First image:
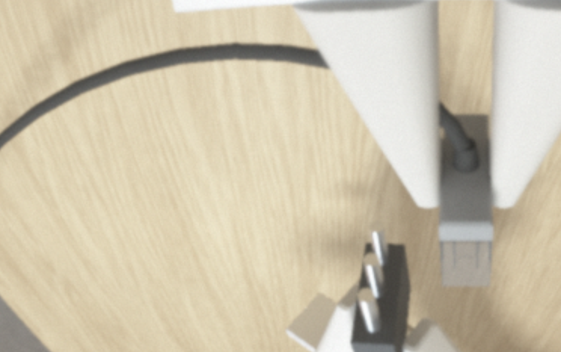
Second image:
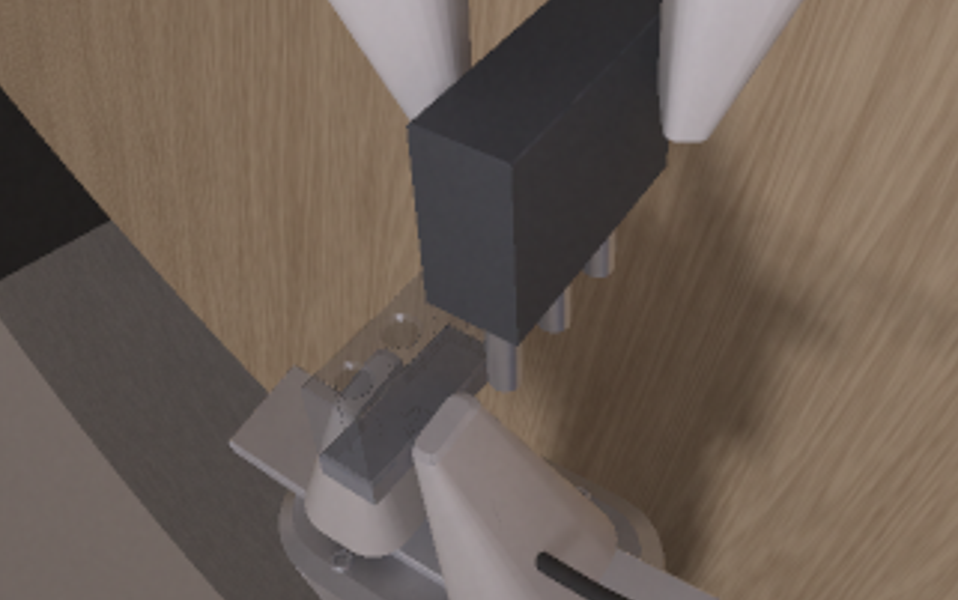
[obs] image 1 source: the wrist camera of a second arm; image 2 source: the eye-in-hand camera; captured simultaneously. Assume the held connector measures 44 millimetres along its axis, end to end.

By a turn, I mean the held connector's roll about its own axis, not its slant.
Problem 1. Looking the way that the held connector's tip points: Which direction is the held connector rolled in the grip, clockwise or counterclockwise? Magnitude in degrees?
31° clockwise
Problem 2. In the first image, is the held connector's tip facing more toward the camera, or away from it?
Toward
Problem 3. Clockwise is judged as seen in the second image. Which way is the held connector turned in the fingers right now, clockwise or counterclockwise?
Clockwise
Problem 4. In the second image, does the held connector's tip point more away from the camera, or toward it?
Away
